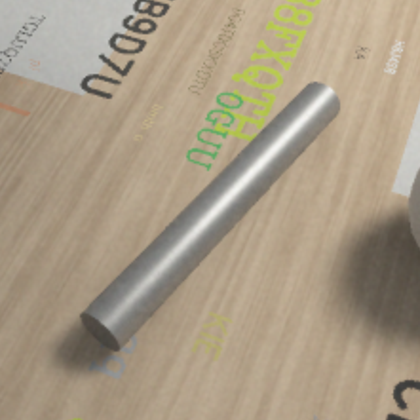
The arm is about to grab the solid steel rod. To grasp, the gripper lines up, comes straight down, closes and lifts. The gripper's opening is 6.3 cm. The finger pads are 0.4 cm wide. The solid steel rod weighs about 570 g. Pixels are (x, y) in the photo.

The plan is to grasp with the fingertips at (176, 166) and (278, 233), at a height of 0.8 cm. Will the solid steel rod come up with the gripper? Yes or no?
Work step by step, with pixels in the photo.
Way in: clear.
The fingers overlap it by 1.5 cm from their tips.
Width at the pads: 2.3 cm
Once gripped, the pads press on it head-on.
Weight: about 570 g
Center of mass: (222, 204), 0.6 cm horizontally from the middle of where it's gripped
The pads can hold that.
Answer: Yes
